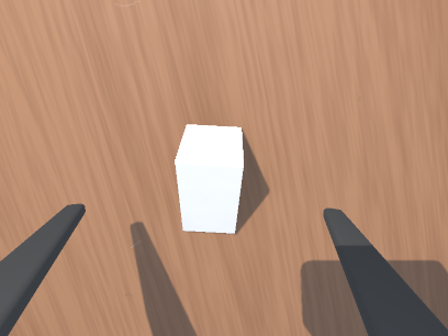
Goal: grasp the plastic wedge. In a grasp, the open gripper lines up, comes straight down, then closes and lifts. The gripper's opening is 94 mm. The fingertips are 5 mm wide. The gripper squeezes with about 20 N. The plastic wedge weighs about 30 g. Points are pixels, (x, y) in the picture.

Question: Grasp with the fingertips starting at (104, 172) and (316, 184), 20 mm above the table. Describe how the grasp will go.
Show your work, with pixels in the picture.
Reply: Way in: clear.
The fingers overlap it by 11 mm from their tips.
Width at the pads: 26 mm
Once gripped, the pads press on it head-on.
Weight: about 30 g
Center of mass: (210, 177), 2 mm horizontally from the middle of where it's gripped
The pads can hold that.
Answer: It's held firmly, and lifts cleanly.
